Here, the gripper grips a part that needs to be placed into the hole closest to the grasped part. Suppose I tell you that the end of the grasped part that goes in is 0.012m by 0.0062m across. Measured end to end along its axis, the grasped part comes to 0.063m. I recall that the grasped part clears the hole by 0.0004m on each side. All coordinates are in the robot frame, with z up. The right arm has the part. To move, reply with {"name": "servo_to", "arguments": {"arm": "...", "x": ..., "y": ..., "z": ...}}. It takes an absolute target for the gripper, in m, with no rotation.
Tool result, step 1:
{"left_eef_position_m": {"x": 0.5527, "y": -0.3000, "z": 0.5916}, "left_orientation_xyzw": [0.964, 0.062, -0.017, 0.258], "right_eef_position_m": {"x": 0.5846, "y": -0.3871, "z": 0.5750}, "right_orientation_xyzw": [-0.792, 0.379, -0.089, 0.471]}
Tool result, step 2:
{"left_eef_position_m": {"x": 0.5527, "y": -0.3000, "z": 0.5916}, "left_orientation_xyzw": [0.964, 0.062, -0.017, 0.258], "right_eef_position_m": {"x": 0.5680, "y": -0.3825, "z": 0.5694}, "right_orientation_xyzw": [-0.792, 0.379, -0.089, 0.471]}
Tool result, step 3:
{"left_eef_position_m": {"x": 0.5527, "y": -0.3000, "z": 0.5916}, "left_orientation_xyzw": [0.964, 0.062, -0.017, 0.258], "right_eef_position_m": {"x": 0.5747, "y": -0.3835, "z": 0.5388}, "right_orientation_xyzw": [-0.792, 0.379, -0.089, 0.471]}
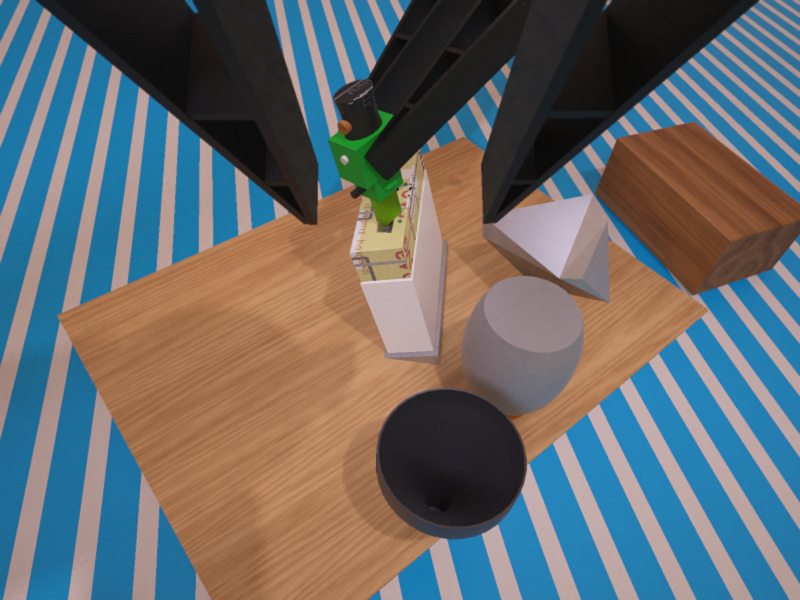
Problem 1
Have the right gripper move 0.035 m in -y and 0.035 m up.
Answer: {"name": "servo_to", "arguments": {"arm": "right", "x": 0.5747, "y": -0.4185, "z": 0.5738}}
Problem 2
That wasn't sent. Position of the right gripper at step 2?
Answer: {"x": 0.5680, "y": -0.3825, "z": 0.5694}
